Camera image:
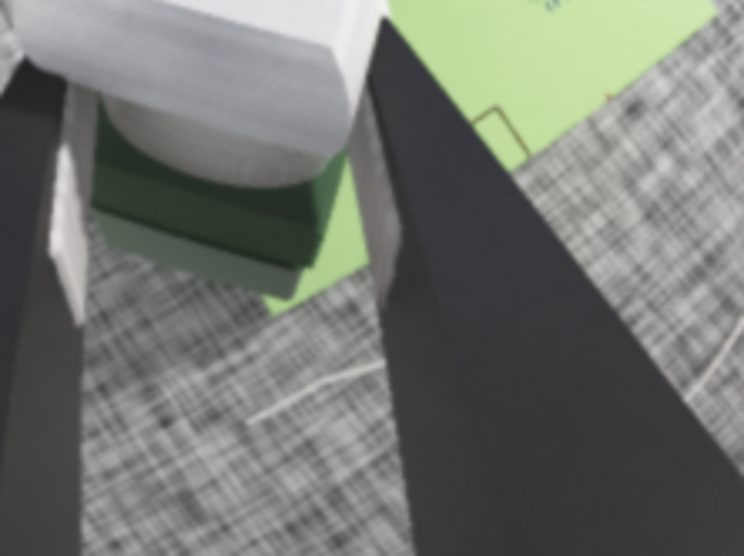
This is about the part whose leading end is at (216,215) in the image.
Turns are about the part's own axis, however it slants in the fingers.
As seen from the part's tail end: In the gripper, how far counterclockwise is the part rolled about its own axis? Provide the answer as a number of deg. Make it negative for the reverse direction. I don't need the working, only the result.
-21
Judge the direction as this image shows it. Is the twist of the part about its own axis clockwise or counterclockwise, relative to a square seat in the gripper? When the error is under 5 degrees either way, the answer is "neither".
clockwise
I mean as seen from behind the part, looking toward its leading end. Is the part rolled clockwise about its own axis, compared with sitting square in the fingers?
yes
